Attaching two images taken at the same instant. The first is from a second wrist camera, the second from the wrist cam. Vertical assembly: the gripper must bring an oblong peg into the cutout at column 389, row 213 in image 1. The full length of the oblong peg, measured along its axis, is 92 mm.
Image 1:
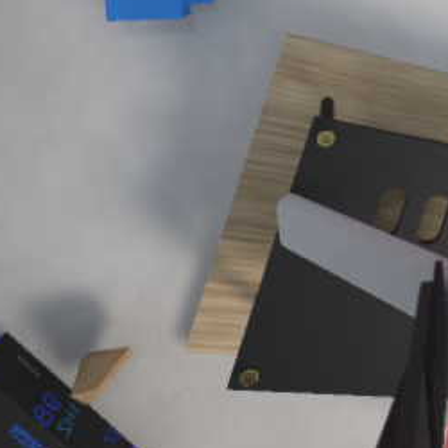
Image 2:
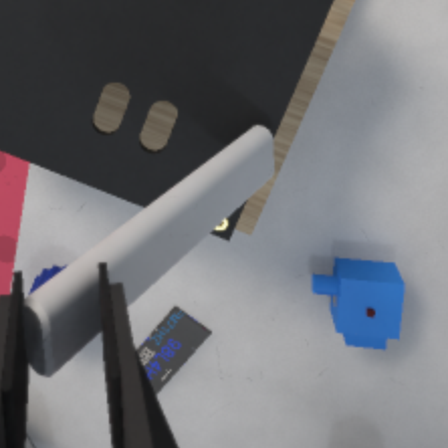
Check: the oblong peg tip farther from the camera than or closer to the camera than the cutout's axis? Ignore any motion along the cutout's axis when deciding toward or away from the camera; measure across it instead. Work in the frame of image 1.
closer
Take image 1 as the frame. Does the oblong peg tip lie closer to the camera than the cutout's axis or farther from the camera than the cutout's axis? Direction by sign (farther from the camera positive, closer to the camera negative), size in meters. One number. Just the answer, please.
-0.0039
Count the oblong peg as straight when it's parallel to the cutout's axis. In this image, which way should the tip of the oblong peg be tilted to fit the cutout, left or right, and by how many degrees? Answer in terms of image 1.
Right, 33 degrees
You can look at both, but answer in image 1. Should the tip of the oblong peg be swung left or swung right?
It should be swung right.
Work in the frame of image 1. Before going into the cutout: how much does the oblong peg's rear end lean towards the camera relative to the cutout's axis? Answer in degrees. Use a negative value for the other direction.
5
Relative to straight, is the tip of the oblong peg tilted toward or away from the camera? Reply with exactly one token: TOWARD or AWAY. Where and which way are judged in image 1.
AWAY
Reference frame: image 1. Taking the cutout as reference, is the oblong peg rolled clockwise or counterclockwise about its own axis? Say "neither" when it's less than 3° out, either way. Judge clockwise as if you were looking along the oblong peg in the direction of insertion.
counterclockwise
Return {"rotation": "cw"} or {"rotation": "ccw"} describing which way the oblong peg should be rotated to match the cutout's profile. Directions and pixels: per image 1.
{"rotation": "cw"}
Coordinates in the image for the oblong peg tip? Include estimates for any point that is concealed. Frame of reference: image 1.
[288, 219]
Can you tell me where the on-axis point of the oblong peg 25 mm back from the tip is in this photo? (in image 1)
[333, 241]
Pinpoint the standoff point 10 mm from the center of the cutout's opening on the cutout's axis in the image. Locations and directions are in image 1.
[392, 227]
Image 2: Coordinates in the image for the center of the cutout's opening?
[158, 127]
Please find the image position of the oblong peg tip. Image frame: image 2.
[263, 151]
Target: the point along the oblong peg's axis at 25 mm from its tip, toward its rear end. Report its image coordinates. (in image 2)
[218, 188]
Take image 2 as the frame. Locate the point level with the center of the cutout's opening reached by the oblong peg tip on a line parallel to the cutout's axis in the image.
[262, 147]
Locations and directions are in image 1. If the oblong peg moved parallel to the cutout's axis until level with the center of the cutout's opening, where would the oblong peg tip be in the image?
[288, 216]
